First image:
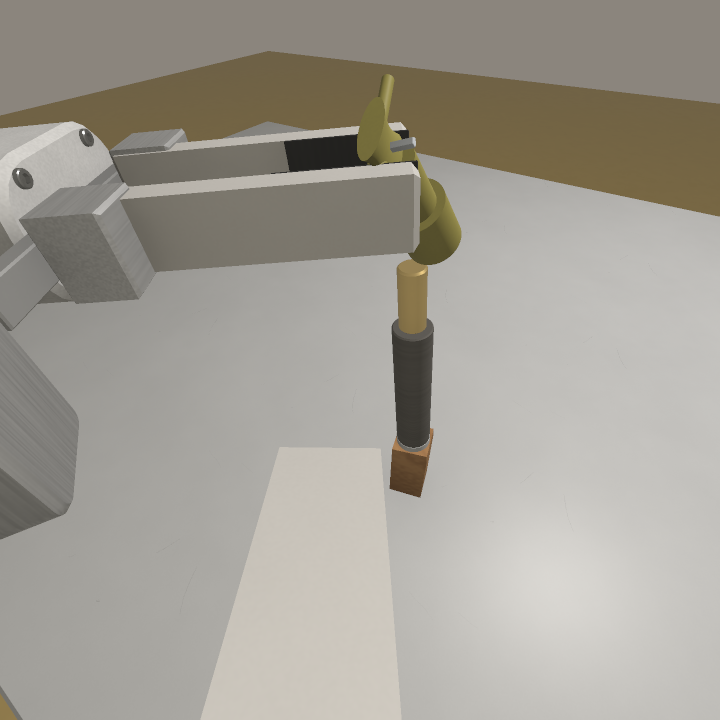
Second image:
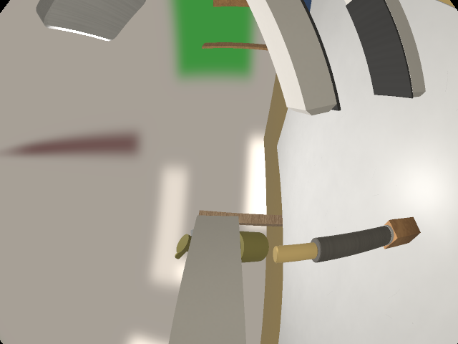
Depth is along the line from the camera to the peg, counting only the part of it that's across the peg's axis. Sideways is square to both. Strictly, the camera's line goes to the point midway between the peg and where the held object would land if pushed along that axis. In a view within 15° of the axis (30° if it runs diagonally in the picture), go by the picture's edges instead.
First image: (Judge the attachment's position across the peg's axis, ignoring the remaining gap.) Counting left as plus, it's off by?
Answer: -7.7 mm
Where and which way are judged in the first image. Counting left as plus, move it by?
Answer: 7.7 mm
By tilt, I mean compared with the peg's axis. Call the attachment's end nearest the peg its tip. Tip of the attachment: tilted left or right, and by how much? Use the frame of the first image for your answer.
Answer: Right by 19°
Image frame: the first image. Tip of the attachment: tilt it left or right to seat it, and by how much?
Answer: Left by 19°
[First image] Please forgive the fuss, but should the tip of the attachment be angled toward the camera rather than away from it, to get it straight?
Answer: Yes
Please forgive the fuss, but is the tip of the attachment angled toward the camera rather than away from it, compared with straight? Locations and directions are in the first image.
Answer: No
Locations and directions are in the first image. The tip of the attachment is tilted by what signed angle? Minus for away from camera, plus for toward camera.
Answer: -29°
